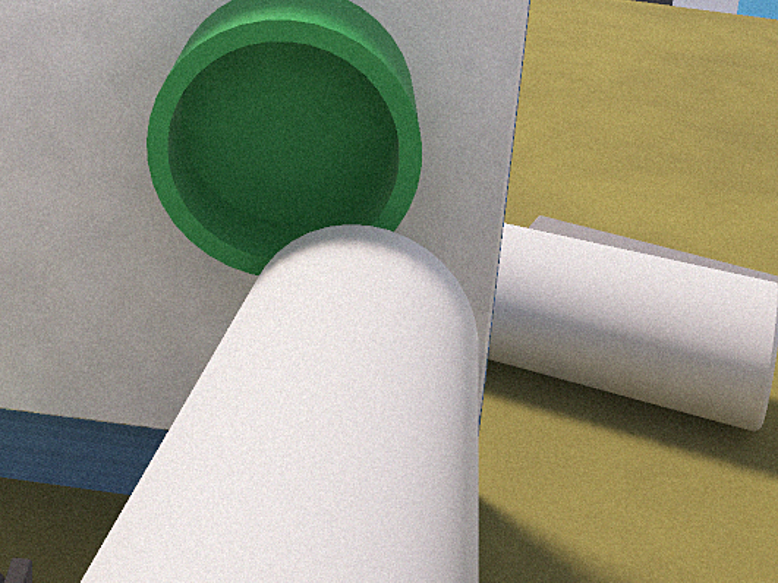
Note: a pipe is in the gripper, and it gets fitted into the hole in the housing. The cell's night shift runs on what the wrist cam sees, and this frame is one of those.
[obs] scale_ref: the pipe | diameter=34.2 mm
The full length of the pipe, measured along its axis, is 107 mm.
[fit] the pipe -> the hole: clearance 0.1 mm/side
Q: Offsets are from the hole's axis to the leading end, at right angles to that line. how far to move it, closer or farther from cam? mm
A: closer, 25.8 mm

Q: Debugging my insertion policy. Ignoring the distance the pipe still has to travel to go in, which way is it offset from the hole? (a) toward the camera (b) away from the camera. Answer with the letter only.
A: b

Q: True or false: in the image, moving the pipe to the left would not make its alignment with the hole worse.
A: True

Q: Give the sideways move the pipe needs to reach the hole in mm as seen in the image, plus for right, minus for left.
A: -13.4 mm

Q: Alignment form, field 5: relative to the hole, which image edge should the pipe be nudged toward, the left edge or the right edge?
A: Left edge

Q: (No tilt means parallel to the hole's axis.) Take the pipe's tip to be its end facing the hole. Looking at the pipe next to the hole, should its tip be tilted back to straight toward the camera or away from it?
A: Its tip should be tilted back toward the camera.

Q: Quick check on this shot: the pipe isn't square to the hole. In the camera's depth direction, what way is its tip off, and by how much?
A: Away from the camera, 7.4°

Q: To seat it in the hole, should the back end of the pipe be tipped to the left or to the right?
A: right

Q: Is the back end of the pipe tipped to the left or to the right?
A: left
